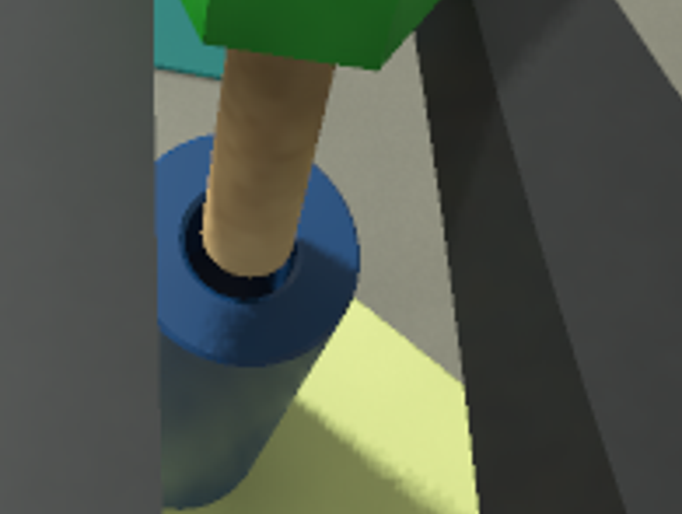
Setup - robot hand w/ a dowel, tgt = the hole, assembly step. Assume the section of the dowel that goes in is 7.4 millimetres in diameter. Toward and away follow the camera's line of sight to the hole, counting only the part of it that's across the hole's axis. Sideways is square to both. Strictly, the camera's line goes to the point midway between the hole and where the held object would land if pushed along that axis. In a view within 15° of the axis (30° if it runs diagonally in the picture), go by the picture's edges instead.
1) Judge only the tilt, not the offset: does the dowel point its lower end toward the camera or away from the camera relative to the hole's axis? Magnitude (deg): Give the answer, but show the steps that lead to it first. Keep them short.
Lower end at (246, 239)
20 mm back along its center line: (274, 93)
If it were straight, that would be at (289, 125)
The difference has a component of 25.7 px away from the camera
At about 12.68 px/mm, that's 25.7 / 12.68 = 2.0 mm
Its top leans asin(2.0 / 20) = 6° that way, so its lower end points toward the camera
Answer: toward, 6°

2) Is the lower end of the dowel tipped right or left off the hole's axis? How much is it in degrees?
right, 5°
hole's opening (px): (241, 241)
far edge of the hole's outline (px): (260, 192)
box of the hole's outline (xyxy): [185, 187, 297, 297]
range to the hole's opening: 10.8 cm
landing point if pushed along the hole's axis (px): (242, 250)
